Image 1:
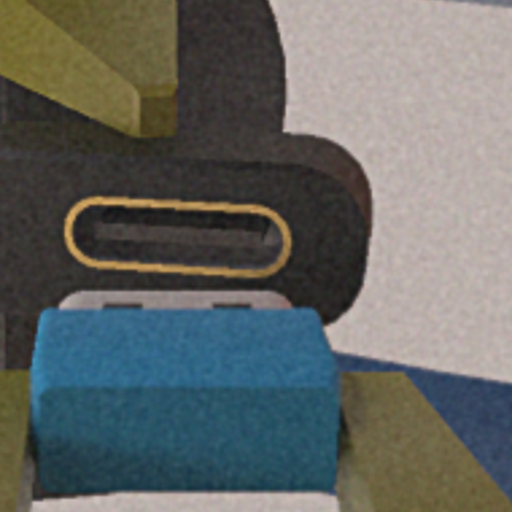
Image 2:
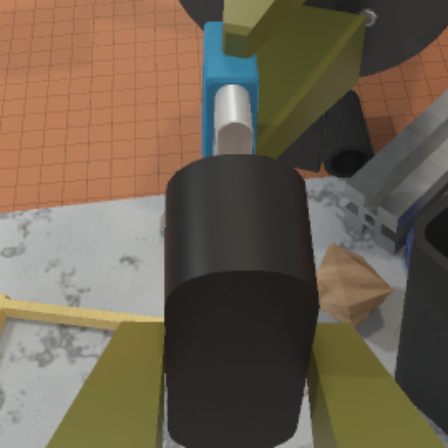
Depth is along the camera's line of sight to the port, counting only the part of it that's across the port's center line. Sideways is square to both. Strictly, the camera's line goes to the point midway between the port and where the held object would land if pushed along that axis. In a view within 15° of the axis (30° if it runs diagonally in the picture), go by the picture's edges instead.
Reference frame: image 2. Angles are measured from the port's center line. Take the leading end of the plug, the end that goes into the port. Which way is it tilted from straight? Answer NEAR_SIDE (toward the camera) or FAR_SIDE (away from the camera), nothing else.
NEAR_SIDE
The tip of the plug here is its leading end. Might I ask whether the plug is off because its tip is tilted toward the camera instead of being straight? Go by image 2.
Yes
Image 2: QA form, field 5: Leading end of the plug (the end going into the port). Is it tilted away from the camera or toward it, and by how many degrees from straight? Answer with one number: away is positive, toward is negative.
-11°
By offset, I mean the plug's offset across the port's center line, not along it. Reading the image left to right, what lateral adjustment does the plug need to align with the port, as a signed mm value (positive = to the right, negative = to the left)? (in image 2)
-2 mm
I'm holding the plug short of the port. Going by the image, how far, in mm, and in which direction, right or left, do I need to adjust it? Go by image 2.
2 mm, left
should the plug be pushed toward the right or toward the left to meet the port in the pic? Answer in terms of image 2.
toward the left
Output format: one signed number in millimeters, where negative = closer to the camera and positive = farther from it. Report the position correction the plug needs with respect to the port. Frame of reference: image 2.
-4
